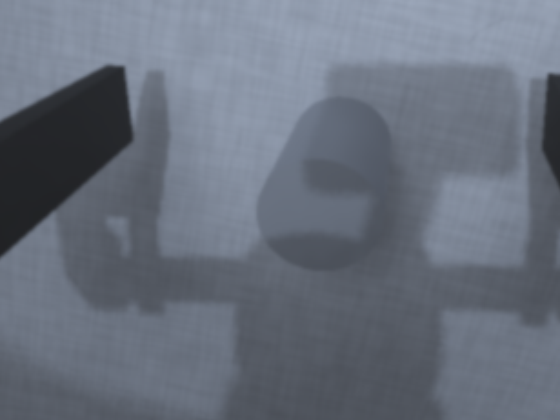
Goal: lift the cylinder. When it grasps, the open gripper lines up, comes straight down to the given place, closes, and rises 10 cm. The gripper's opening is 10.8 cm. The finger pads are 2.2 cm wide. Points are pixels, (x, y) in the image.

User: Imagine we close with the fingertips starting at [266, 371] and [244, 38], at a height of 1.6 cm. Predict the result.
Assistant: A finger catches its edge, and pushes it aside.
